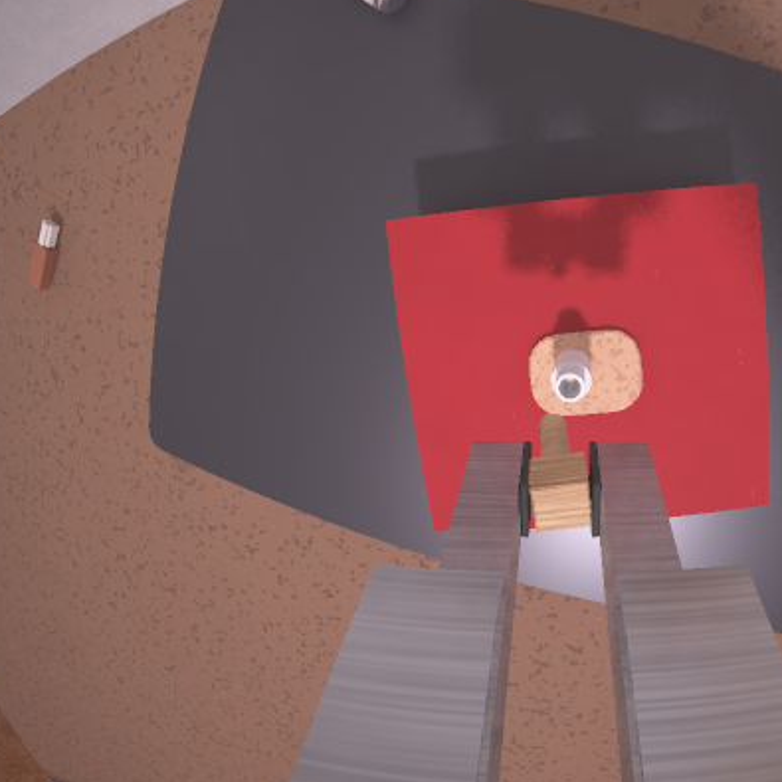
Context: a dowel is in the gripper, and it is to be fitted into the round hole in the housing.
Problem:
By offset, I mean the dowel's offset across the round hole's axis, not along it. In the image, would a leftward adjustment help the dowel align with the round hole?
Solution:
No

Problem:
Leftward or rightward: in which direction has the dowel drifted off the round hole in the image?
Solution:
Leftward

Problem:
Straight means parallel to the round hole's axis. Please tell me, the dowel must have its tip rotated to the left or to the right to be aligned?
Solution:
To the right.

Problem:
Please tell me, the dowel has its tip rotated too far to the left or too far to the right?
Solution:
Too far to the left.

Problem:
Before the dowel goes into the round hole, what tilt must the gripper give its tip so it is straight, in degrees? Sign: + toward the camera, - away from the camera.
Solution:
-10°
